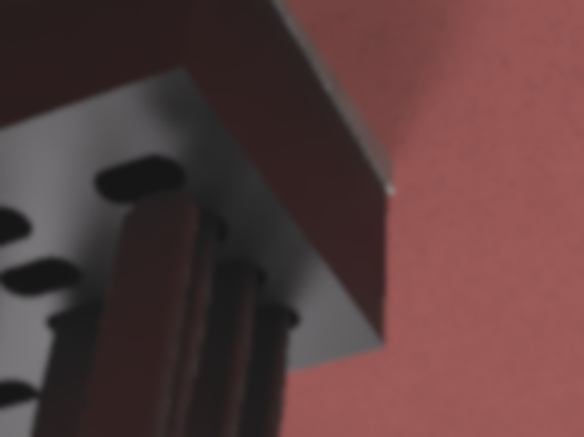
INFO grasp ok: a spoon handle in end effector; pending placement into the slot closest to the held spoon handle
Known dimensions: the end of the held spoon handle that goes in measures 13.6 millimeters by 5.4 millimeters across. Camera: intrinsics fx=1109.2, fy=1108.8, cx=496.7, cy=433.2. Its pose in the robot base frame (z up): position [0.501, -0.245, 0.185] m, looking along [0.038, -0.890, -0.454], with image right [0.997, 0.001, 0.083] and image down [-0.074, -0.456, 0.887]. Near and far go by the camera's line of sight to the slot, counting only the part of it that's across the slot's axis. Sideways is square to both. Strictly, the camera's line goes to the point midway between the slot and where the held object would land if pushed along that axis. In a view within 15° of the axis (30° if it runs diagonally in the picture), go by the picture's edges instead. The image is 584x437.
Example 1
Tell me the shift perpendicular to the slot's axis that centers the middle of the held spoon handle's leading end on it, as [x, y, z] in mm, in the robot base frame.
[-6.4, -4.2, 0.2]
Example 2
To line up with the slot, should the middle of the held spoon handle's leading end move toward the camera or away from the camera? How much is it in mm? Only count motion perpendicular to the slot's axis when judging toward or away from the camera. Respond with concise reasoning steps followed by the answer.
Leading end at (163, 199), slot at (139, 180)
Gap along the axis ≈ 9.4 mm
Pushed straight in, it lands at (170, 161)
Its miss has a component of 25.9 px toward the camera
Scale that way ≈ 4.11 px/mm
Offset = 25.9 / 4.11 = 6.3 mm
=> Away, 6.3 mm
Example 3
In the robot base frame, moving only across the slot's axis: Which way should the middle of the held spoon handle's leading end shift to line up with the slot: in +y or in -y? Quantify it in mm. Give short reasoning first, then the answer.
Move right ≈ -4.4 mm, along [0.92, -0.37, 0.08]
Move away from the camera ≈ 6.3 mm, along [-0.38, -0.92, 0.10]
y: -4.4 × -0.37 + 6.3 × -0.92 = -4.2 mm
=> -y, 4.2 mm
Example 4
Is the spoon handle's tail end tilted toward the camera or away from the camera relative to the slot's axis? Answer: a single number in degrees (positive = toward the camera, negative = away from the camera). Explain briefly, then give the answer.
If it were straight, the spoon handle would be seen about 46° from end-on
It's seen about 46° from end-on
Its tail end leans 46 - 46 = 0°
=> 0
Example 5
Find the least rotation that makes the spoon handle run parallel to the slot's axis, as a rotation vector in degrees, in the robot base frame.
[0, 0, 0]
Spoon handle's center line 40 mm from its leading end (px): (129, 389)
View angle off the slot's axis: 45°
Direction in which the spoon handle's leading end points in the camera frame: [-0.04, -0.83, 0.56]
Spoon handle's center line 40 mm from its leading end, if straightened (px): (129, 389)
